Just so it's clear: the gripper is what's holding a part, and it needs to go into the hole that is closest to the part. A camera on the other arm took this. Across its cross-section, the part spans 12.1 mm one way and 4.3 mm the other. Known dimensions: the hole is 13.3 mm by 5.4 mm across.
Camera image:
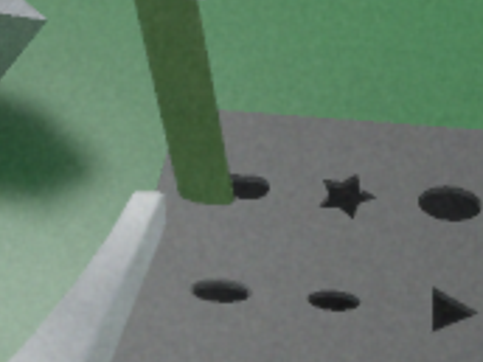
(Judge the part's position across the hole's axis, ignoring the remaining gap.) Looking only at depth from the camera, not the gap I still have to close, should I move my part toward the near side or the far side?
Toward the far side.
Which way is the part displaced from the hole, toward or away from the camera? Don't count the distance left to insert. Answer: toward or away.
toward
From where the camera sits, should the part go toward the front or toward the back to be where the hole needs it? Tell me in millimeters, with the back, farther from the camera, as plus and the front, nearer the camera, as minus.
+3 mm
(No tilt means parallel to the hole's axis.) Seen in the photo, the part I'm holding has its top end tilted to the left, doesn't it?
Yes
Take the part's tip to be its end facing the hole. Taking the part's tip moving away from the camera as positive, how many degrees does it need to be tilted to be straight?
13°
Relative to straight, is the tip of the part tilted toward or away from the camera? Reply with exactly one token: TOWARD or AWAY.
TOWARD
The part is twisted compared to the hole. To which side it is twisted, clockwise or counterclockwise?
Clockwise
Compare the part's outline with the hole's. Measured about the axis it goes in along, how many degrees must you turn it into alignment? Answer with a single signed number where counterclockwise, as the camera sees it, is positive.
+14 degrees
